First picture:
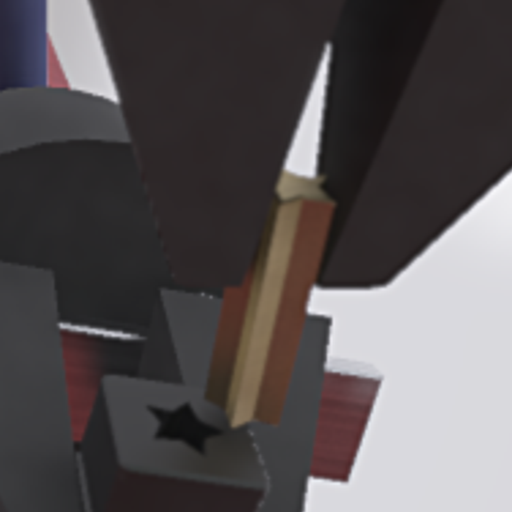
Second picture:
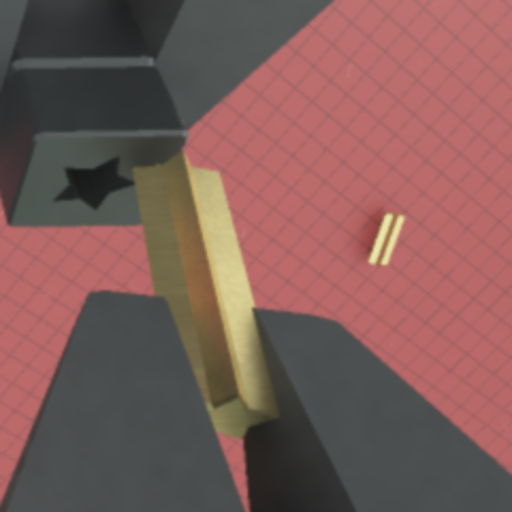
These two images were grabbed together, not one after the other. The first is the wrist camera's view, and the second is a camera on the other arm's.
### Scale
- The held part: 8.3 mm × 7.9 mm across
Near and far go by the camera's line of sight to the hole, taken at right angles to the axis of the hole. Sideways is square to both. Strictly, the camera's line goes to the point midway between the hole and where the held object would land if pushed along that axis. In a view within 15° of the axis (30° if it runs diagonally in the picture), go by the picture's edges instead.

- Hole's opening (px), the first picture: (183, 426)
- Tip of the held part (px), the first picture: (243, 407)
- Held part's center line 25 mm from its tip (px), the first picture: (289, 203)
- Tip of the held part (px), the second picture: (171, 176)
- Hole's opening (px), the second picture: (93, 184)
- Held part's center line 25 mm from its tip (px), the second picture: (218, 397)
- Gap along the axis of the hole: 1.6 mm
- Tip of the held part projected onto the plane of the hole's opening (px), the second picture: (166, 165)
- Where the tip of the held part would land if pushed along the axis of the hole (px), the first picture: (239, 418)

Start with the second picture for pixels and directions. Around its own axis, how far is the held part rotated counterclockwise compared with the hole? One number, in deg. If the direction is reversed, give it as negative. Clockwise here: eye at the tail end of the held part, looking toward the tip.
23

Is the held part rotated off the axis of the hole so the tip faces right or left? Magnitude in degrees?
Right, 8°

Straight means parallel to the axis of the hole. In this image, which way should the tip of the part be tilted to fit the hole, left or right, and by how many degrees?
Left, 8 degrees

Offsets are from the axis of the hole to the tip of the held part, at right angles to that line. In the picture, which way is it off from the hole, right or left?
right

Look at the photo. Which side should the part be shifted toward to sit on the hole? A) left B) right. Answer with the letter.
A
